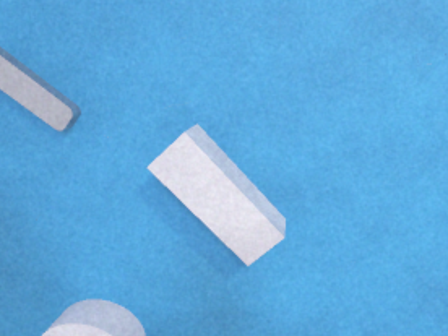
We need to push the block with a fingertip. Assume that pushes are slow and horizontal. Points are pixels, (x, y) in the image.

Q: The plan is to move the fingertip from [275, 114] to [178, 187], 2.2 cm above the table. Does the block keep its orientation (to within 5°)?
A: No

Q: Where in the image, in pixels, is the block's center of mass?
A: [223, 195]
